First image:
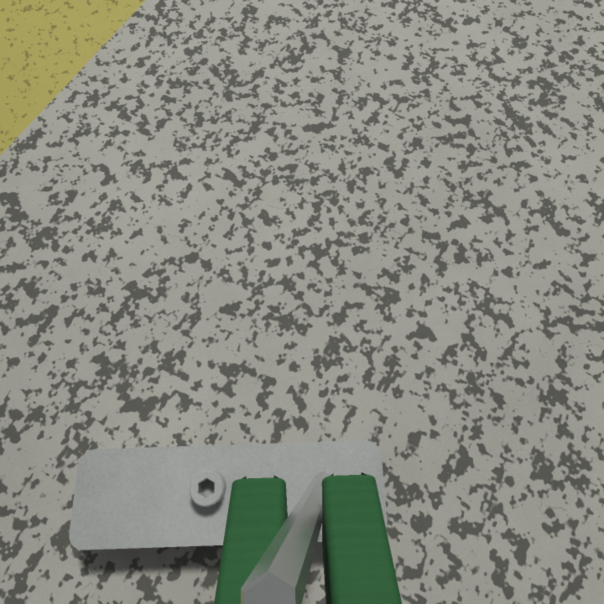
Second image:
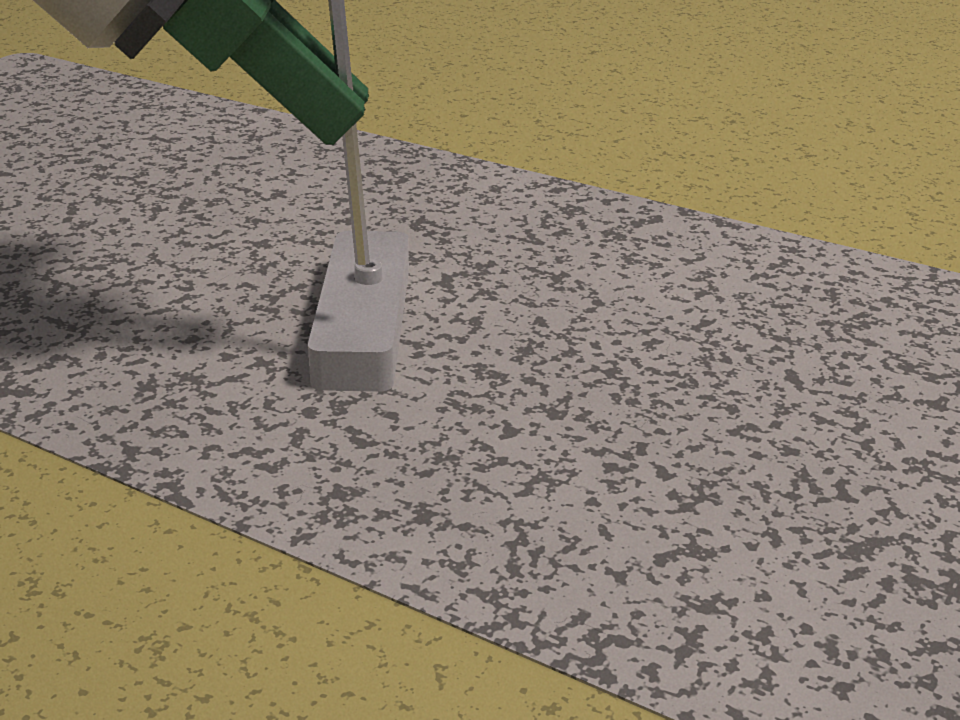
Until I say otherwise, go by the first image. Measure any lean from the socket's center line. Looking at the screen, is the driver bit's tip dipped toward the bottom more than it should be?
No
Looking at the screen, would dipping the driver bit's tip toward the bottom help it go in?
Yes
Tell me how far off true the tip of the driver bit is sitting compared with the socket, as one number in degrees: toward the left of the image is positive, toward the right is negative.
-5°
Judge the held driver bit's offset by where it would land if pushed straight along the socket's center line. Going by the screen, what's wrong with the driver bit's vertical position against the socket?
It's high
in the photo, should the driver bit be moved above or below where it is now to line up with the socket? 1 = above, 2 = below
2
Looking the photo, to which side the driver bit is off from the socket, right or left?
Right
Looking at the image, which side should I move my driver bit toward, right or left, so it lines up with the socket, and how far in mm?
Left, 32.7 mm
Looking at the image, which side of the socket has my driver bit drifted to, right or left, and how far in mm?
Right, 32.7 mm
